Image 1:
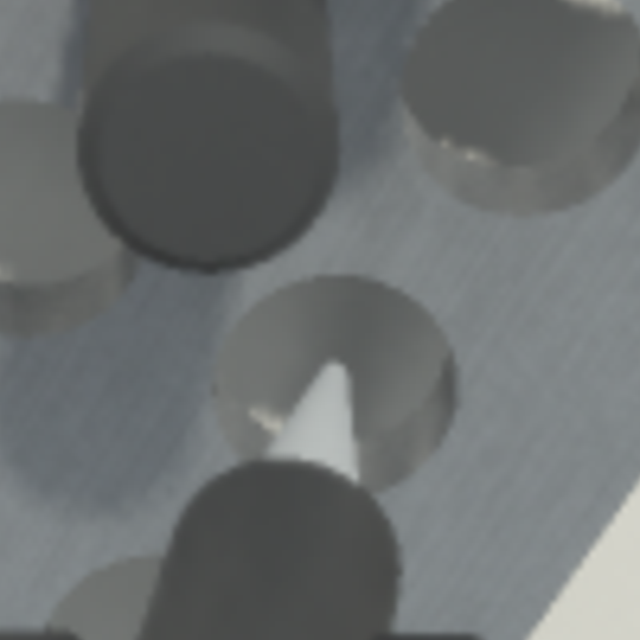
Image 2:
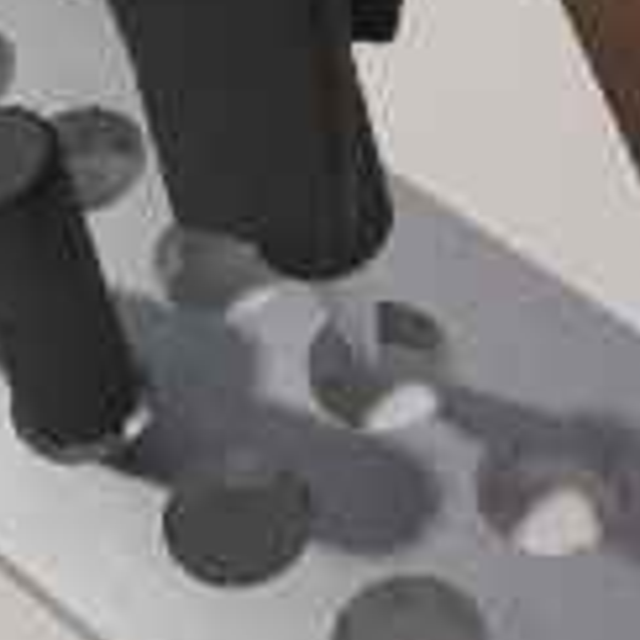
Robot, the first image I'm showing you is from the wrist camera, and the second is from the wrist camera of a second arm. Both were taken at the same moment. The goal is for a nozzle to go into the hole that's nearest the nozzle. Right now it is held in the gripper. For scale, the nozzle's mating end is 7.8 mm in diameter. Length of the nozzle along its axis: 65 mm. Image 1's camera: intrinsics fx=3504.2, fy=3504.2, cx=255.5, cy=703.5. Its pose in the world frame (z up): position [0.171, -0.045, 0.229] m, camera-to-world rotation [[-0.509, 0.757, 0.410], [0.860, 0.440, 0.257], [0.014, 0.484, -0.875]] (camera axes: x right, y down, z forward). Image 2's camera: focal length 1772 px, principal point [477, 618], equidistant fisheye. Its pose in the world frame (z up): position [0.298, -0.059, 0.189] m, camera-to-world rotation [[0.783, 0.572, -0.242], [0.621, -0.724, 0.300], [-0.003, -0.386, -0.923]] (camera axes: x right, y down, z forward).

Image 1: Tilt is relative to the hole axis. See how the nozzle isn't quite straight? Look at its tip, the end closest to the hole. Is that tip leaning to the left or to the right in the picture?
Right

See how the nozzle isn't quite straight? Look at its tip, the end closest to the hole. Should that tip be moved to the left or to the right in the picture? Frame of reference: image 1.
Left

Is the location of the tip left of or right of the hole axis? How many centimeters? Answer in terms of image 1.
0.01 cm left

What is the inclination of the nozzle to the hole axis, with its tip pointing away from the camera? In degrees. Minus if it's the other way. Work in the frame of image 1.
4.4

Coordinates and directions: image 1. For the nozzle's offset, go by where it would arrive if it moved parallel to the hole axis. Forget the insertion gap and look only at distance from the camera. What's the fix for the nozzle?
Move it away from the camera.

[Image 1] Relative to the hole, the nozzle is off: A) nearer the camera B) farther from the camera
A
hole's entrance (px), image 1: [335, 389]
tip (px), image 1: [333, 376]
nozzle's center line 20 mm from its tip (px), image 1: [300, 507]
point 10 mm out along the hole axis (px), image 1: [341, 464]
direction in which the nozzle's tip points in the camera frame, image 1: [0.11, -0.42, 0.90]
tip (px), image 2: [369, 363]
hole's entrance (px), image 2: [380, 364]
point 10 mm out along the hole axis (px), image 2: [374, 306]
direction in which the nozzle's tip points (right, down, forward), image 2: [0.08, 0.28, 0.96]
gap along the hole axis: 0.03 cm
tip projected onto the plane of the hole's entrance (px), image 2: [370, 364]
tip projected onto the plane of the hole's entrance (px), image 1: [333, 374]

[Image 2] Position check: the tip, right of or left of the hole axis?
left

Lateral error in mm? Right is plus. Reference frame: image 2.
-1.0 mm
